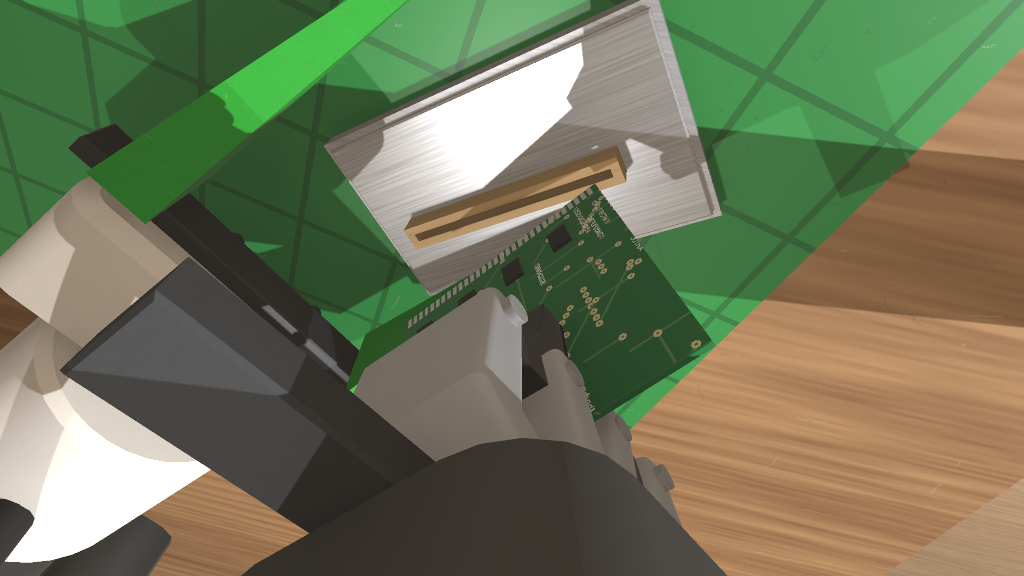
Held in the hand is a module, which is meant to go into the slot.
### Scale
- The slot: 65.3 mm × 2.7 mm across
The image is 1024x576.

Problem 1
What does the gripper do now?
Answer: Swing the module's back end 14° left and 15° farther from the camera, pivoting on its leading end. Twist it 11° clockwise, as seen from its back end. Move the module 2 mm left and 1 mm closer to the camera. Then guide it straight in.
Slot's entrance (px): (506, 208)
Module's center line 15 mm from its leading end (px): (503, 286)
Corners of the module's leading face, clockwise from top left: (407, 320), (590, 185), (594, 190), (411, 324)
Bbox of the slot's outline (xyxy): [414, 168, 613, 241]
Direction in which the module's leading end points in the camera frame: [-0.13, -0.51, 0.85]
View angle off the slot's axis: 34°
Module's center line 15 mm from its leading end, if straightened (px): (484, 294)
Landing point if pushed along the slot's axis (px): (512, 214)
